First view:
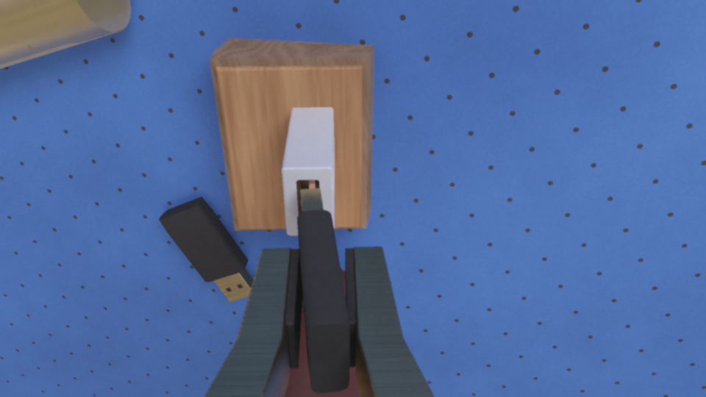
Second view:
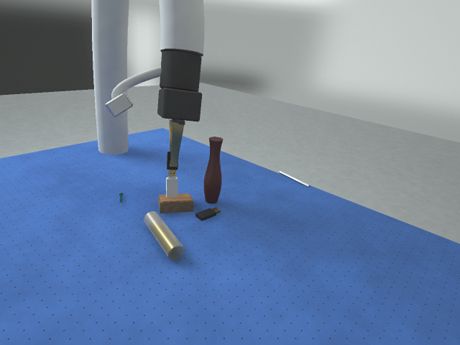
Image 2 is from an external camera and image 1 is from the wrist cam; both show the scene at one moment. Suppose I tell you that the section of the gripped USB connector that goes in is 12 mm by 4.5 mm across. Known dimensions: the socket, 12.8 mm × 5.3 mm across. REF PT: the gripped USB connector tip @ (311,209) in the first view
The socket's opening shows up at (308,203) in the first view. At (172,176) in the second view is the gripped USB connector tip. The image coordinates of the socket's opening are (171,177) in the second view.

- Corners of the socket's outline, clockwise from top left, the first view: (295,179), (319,179), (321,225), (299,226)
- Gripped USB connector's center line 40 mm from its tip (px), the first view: (328,350)
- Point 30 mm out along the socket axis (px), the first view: (302,292)
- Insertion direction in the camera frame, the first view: [-0.03, -0.54, 0.84]
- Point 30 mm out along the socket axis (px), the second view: (171,160)
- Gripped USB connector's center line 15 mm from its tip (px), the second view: (172,167)
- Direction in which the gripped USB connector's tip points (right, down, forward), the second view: [-0.05, 0.99, 0.11]
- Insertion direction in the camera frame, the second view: [-0.04, 0.97, 0.23]
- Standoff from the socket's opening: 2.2 mm
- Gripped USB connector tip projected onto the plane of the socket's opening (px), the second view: (172,177)
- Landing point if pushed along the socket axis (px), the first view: (311,204)

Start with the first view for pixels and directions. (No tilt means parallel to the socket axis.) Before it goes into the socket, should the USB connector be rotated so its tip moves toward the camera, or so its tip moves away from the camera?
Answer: It should be rotated so its tip moves away from the camera.

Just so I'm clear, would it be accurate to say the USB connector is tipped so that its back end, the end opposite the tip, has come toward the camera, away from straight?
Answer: No

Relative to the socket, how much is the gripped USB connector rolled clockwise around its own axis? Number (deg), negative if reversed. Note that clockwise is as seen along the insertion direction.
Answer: 0

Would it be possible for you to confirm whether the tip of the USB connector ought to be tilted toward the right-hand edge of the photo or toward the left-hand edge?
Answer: It ought to be tilted toward the right-hand edge.

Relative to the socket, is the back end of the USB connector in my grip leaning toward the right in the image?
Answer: Yes

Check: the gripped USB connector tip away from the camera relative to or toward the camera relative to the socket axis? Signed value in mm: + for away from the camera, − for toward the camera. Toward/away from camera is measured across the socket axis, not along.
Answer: 0.2

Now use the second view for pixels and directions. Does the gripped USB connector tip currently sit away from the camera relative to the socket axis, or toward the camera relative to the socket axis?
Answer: Away

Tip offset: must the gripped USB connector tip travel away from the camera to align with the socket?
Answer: No
